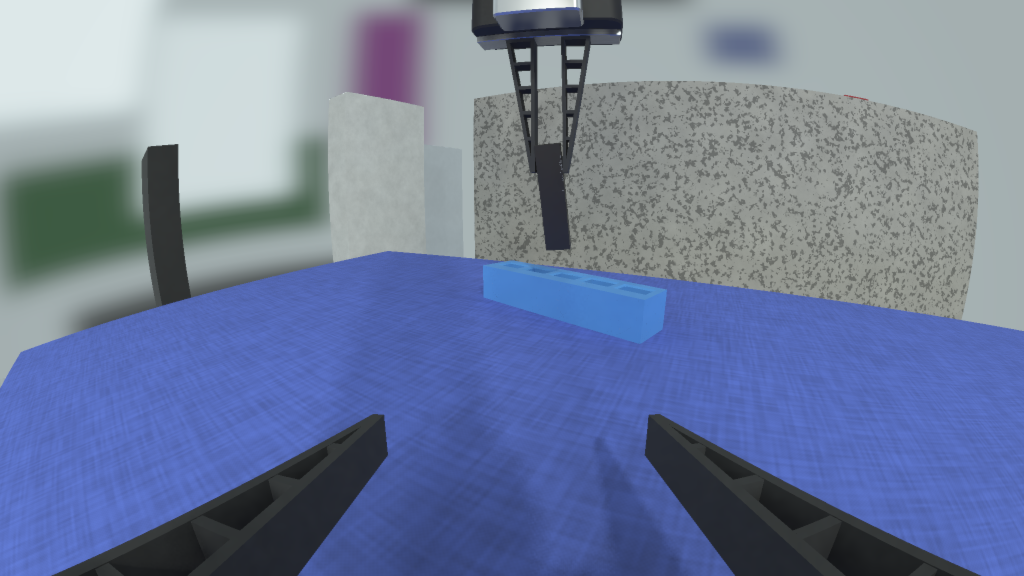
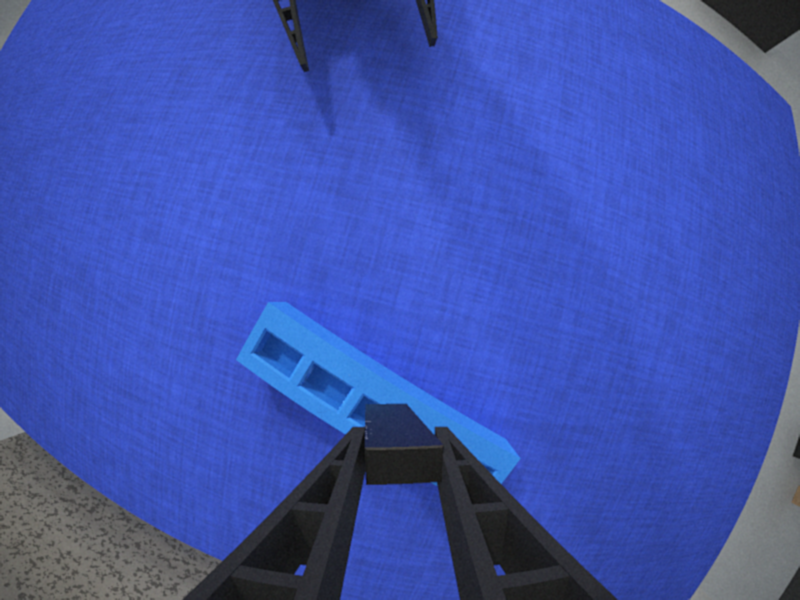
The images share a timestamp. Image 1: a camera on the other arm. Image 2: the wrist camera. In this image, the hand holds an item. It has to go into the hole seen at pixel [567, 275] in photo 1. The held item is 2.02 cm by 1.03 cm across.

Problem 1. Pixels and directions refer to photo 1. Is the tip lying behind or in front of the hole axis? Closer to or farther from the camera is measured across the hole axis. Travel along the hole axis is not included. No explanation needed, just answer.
In front
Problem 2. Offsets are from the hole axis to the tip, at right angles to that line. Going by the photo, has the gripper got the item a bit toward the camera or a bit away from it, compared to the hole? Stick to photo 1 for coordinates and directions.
A bit toward the camera, 11.0 mm.
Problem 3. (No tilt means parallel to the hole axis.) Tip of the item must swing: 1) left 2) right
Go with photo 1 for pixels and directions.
1
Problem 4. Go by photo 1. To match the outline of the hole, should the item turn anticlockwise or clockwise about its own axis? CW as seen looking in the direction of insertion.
Clockwise
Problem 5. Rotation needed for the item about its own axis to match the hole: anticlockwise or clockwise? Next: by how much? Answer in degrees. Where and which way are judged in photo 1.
Clockwise, 33 degrees
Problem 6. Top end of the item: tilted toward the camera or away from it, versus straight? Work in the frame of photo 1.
Toward
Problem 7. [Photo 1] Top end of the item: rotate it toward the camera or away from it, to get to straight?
Away
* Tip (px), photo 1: (558, 248)
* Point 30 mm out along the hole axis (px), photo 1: (568, 241)
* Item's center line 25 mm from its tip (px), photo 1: (555, 219)
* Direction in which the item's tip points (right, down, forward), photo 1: [0.13, 0.92, 0.37]
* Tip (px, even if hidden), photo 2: (386, 413)
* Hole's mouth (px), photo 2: (375, 419)
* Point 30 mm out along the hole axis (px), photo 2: (371, 438)
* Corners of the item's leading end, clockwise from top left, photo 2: (366, 404), (405, 404), (405, 422), (366, 423)
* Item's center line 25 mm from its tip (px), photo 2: (389, 423)
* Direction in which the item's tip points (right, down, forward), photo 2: [-0.09, 0.15, 0.98]
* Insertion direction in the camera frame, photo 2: [0.00, 0.00, 1.00]
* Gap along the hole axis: 25.4 mm
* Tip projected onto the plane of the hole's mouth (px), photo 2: (387, 399)
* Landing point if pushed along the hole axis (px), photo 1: (558, 277)
